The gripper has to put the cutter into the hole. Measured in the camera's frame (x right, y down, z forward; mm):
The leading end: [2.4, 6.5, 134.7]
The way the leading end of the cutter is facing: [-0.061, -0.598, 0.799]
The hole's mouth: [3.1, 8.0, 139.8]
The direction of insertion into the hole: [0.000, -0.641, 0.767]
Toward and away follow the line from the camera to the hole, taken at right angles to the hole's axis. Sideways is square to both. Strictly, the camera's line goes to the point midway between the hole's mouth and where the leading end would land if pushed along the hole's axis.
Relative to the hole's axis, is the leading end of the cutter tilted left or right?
left
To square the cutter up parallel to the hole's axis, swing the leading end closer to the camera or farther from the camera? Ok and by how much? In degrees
closer, 3 degrees
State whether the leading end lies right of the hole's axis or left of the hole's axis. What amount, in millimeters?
left, 1 mm
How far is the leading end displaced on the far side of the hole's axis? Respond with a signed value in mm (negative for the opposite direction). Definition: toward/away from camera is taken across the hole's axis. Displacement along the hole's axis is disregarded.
-4
